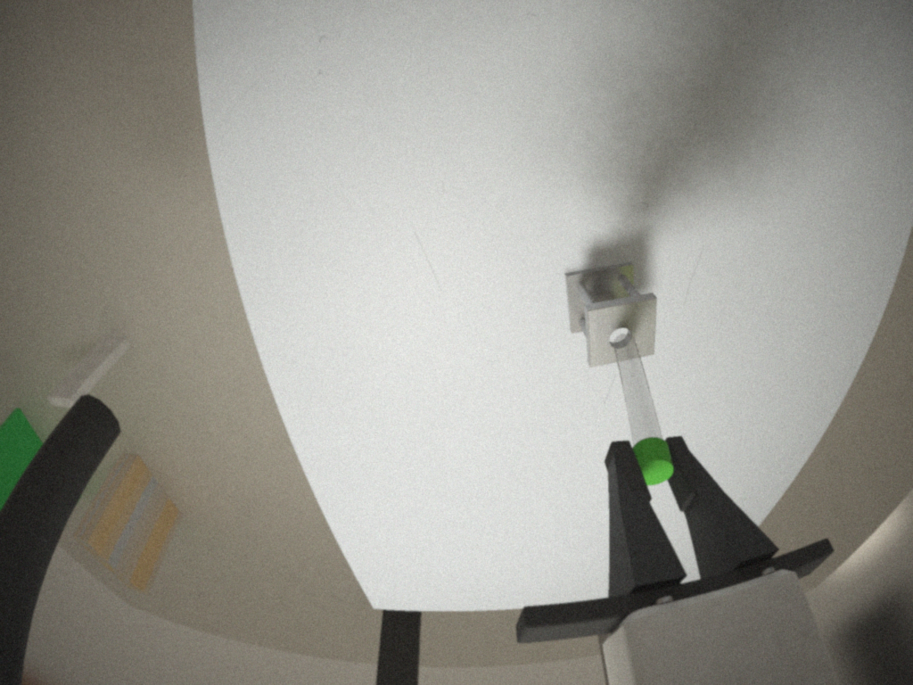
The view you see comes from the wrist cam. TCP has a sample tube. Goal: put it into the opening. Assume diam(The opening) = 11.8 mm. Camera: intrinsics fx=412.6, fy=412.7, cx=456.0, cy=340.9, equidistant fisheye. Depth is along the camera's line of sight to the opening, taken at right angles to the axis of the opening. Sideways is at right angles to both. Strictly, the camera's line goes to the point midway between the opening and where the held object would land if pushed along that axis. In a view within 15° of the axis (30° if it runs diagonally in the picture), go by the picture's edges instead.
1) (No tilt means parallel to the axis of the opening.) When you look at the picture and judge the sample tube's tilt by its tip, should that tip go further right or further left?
The tip should go further left.
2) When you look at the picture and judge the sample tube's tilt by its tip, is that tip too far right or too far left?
The tip is too far right.
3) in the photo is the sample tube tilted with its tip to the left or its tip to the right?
right
